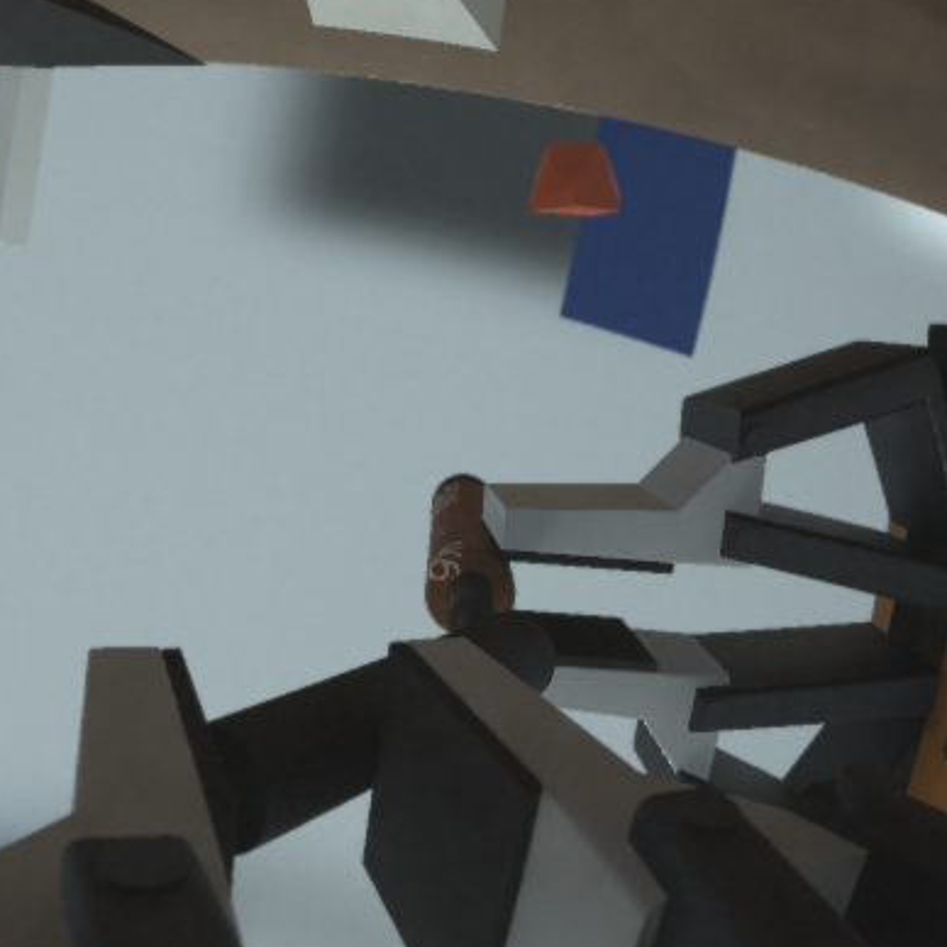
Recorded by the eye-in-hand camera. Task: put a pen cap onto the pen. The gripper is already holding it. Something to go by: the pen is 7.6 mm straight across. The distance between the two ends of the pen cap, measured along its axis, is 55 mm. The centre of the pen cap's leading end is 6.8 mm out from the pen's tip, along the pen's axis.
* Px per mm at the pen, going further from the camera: 7.1
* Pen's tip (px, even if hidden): (472, 636)
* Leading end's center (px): (515, 656)
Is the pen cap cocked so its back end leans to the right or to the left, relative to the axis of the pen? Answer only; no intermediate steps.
Left
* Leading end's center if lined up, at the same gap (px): (473, 653)
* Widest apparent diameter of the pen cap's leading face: 92 px
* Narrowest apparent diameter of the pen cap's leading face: 78 px
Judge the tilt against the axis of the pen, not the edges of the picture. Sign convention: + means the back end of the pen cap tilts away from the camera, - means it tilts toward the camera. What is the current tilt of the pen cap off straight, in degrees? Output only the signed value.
-9
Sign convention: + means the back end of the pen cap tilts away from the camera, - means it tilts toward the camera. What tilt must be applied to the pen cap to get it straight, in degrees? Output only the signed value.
+9
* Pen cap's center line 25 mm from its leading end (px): (411, 705)
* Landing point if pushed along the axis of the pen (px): (512, 639)
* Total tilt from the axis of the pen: 31°
